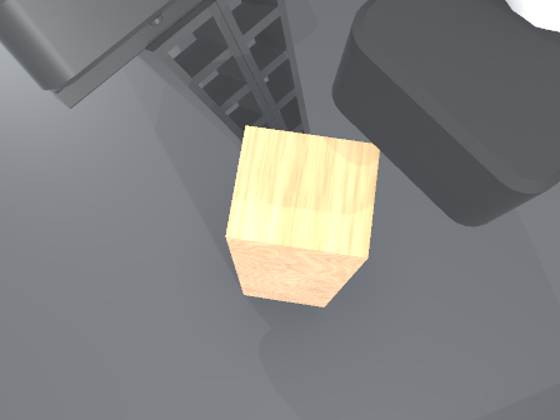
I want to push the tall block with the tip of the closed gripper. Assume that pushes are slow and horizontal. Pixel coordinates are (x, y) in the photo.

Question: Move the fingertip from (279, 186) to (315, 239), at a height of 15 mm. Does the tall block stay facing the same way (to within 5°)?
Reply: No.
